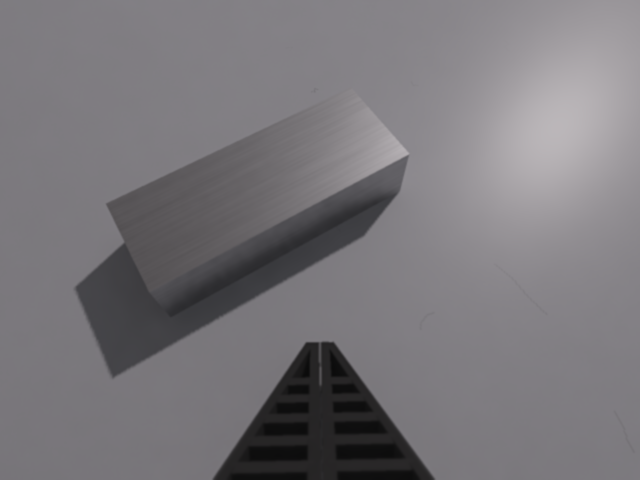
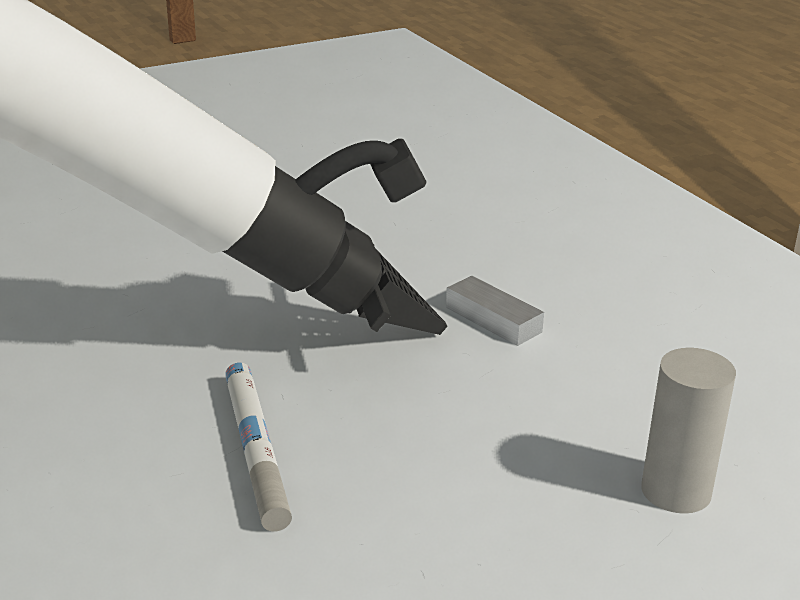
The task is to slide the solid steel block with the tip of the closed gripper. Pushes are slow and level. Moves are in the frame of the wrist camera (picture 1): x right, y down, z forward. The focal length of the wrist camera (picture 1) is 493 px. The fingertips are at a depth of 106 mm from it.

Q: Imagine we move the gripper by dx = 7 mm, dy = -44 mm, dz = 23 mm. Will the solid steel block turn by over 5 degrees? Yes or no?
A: Yes

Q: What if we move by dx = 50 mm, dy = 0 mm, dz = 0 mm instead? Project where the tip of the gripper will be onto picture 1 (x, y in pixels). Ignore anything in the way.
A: [554, 357]

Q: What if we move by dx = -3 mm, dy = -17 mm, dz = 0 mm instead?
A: [304, 277]
